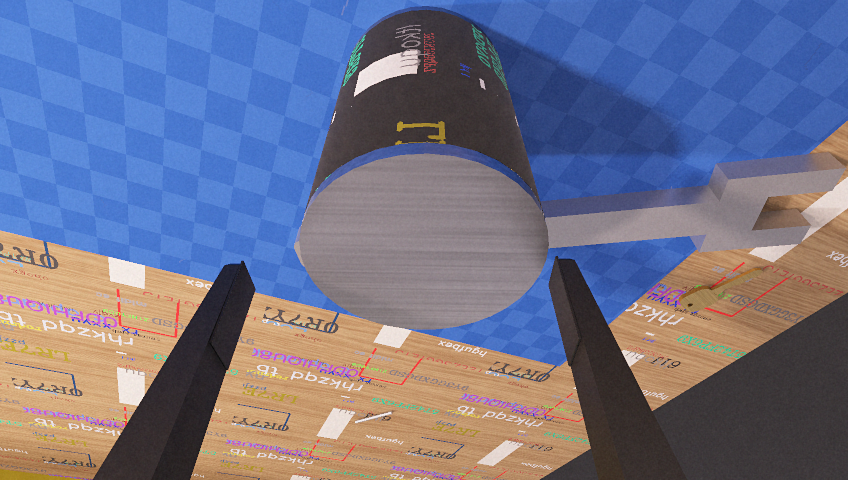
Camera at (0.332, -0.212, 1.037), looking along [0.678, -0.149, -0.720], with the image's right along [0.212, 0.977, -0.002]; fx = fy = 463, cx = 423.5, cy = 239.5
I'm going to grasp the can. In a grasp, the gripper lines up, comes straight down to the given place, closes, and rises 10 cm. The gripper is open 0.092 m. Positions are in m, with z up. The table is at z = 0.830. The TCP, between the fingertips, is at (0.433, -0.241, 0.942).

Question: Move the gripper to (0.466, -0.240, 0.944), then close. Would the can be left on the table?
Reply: Yes.
